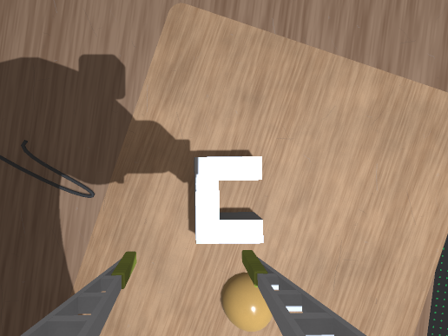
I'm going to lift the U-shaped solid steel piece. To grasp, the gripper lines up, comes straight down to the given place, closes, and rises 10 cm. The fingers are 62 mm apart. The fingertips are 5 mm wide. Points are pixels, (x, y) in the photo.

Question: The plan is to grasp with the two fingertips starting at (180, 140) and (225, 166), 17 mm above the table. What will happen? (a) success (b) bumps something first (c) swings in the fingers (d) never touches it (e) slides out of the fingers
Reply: b
